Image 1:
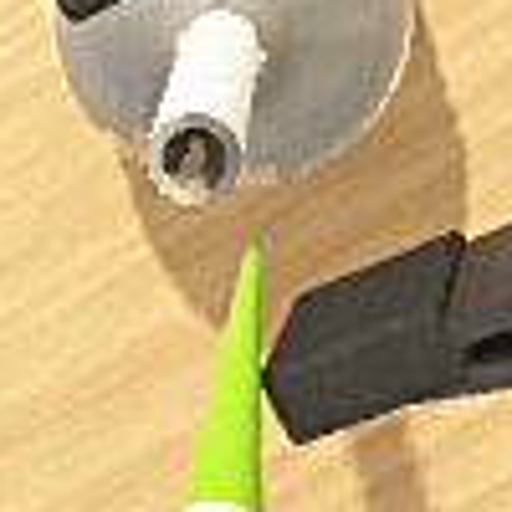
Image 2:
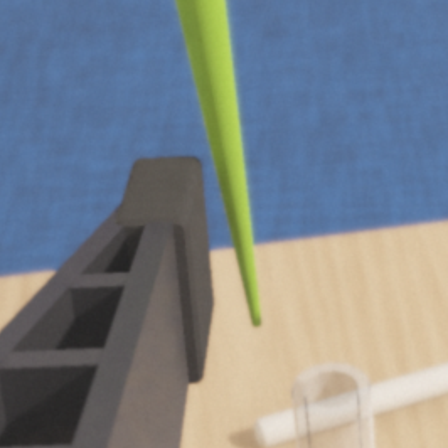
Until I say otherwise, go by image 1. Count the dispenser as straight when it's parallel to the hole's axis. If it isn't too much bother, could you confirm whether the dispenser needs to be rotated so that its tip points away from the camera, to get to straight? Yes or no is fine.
Yes
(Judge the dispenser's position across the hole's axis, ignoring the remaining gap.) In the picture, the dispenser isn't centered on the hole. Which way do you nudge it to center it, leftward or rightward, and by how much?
Leftward, 7 mm
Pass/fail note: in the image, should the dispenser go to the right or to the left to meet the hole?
To the left
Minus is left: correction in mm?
-7 mm
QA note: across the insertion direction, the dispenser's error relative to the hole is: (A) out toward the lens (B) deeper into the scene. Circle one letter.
B
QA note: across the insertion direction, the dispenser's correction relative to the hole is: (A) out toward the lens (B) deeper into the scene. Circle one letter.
A
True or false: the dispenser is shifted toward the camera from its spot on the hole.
False
